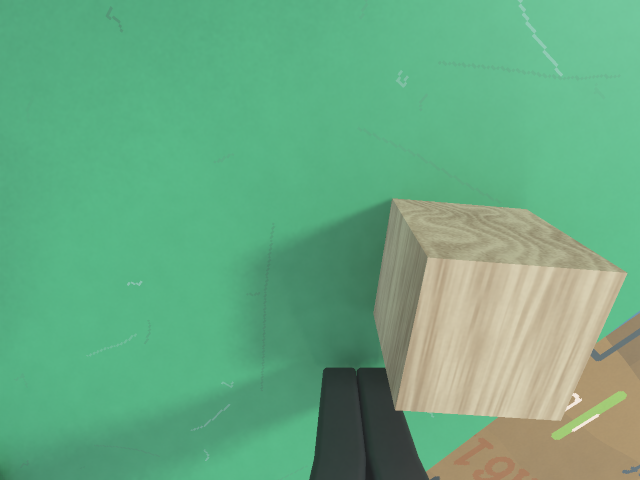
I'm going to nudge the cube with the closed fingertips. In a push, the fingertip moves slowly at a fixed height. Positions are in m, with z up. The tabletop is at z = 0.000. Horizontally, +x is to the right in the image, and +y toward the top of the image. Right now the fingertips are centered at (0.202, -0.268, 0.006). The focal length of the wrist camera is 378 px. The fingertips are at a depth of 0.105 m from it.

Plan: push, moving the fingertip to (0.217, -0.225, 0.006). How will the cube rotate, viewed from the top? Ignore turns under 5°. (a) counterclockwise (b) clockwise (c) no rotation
b

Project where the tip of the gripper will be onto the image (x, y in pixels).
(425, 244)

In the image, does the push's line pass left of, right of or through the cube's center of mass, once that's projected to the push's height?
Left of it
